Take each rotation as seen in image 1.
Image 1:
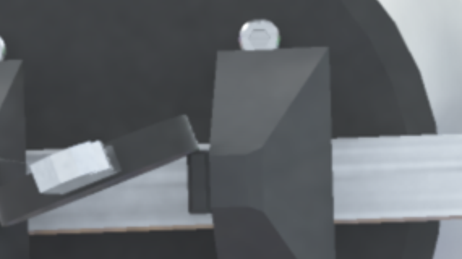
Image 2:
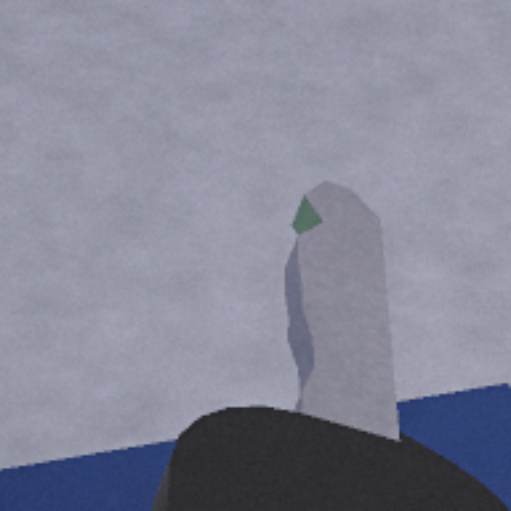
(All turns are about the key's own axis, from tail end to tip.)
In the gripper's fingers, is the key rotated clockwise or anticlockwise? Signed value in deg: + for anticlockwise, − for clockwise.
20

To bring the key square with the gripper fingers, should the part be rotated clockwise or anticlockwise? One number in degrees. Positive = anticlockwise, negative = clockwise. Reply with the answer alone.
-20
